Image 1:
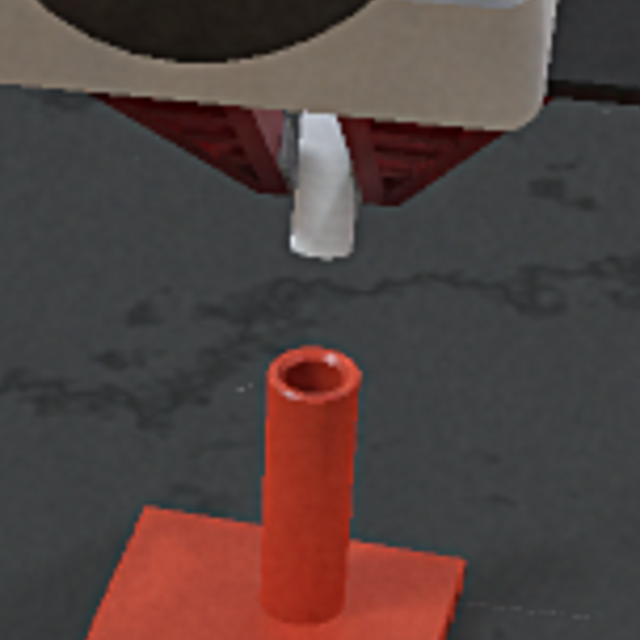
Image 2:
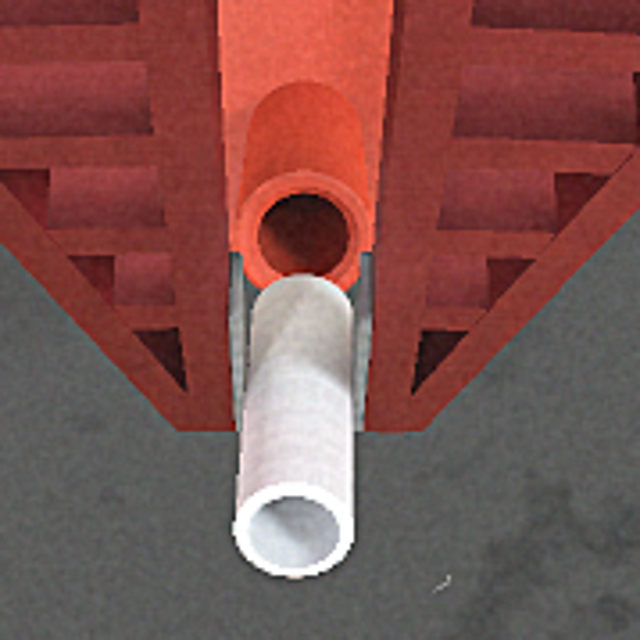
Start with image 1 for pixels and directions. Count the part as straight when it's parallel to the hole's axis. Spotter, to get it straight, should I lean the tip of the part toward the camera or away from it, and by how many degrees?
Away from the camera, 11.8°

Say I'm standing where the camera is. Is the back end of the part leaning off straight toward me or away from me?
Away

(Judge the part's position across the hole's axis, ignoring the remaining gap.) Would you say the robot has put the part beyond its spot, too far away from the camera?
Yes

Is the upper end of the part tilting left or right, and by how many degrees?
Right, 2.4 degrees

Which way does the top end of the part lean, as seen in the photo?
Right
